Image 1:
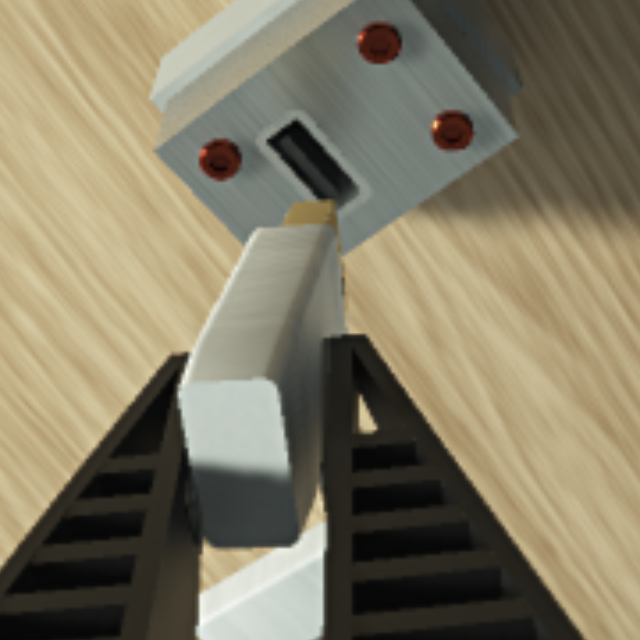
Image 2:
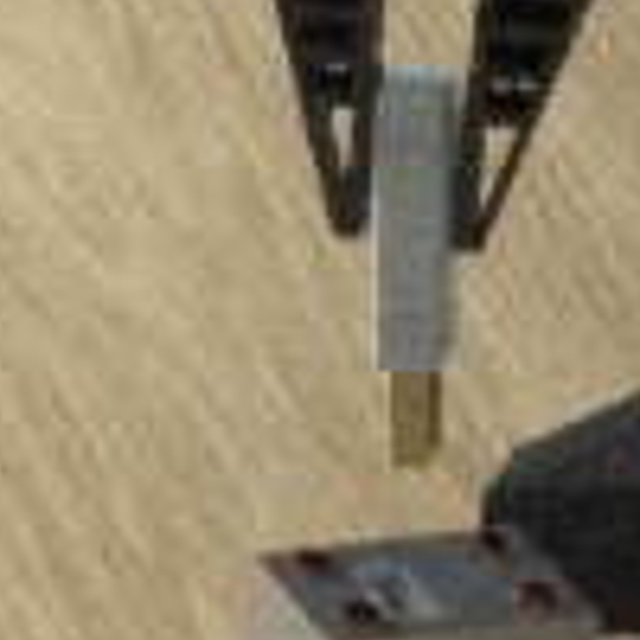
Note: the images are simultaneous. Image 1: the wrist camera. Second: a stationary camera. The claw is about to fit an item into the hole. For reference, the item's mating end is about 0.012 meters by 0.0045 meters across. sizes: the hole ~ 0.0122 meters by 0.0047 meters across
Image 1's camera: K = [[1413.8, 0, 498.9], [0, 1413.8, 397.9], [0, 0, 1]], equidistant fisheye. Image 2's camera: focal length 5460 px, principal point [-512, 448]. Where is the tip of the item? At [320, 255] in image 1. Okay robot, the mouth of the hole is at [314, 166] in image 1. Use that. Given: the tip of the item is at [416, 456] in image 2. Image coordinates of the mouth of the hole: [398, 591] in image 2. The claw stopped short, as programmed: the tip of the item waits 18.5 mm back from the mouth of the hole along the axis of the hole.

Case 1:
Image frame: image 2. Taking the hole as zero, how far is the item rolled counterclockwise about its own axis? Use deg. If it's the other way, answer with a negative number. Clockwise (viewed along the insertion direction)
-32
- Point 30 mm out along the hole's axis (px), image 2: [419, 362]
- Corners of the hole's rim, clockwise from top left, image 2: [359, 570], [395, 566], [437, 612], [400, 616]
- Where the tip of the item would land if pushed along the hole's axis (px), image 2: [402, 596]
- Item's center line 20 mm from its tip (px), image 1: [290, 332]
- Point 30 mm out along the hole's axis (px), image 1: [310, 304]

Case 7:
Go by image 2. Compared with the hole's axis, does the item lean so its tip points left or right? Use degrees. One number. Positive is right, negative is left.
5

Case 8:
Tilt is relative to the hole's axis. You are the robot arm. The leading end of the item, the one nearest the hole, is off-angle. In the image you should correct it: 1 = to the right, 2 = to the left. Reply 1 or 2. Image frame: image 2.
2

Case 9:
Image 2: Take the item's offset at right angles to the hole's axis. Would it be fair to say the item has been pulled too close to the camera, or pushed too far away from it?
pulled

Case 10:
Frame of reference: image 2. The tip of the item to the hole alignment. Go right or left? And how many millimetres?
0.6 mm left
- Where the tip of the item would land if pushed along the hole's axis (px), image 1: [322, 175]

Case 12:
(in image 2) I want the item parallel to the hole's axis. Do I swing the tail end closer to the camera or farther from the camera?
Closer

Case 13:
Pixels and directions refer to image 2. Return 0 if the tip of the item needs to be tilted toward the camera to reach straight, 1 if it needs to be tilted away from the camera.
1
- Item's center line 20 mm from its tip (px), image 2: [416, 289]

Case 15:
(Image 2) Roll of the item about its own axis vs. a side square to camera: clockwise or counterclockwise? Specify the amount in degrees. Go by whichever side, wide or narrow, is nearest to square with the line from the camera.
Hard to tell from this view: probably between 19° clockwise and 11° counterclockwise. A closer look or another angle would help.
